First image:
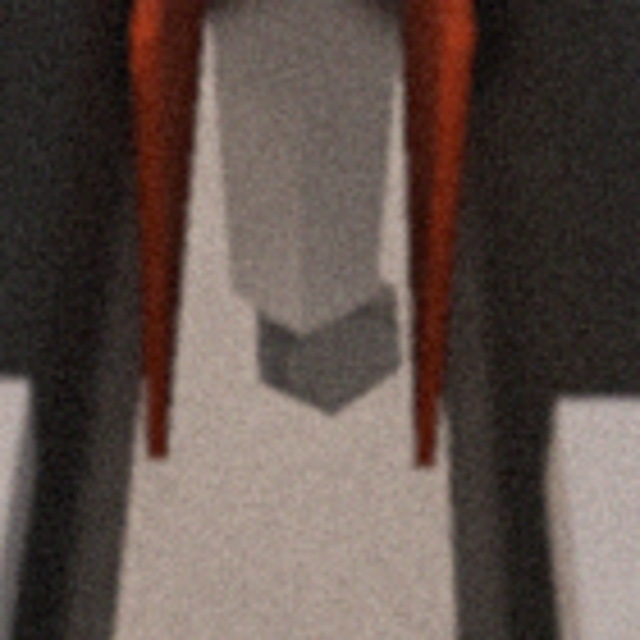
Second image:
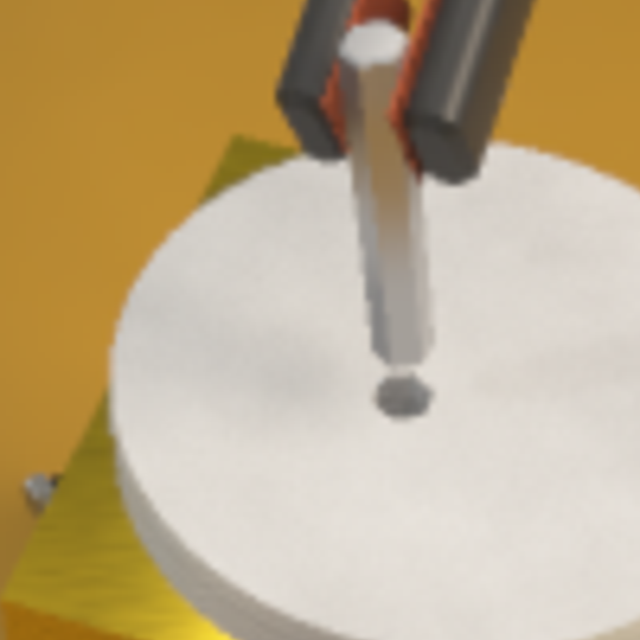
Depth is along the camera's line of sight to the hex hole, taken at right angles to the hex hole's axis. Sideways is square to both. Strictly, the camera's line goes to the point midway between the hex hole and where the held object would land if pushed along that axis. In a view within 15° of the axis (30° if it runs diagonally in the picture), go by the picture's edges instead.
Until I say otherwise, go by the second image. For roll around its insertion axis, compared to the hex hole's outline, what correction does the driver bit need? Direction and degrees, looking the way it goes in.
Counterclockwise 5.0°
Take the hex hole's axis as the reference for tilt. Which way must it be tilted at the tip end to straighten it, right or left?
left
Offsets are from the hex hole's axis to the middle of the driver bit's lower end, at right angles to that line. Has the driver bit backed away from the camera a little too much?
No
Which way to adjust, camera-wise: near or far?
Far.
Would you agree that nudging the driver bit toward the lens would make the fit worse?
Yes
